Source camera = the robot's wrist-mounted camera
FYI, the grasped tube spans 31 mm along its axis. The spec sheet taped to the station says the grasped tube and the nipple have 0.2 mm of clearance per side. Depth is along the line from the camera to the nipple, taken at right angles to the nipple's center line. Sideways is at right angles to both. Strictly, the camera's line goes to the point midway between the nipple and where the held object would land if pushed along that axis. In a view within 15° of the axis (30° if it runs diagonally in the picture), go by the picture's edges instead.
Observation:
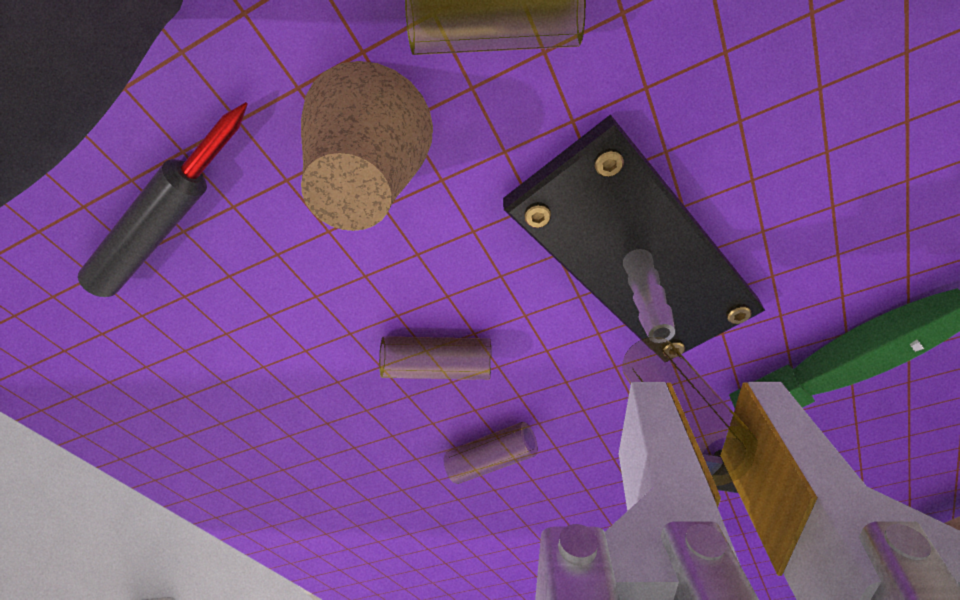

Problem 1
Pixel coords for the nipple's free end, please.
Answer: (661, 333)

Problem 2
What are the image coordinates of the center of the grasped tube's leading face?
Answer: (649, 361)

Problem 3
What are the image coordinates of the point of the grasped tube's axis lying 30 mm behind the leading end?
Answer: (720, 452)

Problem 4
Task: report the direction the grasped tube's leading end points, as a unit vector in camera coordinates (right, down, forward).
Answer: [-0.12, -0.40, 0.91]

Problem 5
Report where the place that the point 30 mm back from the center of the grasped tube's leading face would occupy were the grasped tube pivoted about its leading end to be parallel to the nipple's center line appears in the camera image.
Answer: (687, 492)

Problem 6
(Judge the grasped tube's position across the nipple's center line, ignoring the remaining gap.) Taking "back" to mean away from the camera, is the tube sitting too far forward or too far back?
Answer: too far back

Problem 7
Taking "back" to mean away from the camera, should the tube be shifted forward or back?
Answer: forward

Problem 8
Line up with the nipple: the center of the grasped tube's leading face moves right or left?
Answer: right

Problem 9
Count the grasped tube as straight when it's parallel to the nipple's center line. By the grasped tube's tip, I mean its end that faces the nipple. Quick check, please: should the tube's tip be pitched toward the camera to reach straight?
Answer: Yes

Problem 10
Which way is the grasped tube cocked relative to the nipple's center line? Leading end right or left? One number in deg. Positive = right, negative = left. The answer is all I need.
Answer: -13

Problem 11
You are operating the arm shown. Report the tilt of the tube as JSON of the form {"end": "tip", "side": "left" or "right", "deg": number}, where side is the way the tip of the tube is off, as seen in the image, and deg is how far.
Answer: {"end": "tip", "side": "left", "deg": 13}
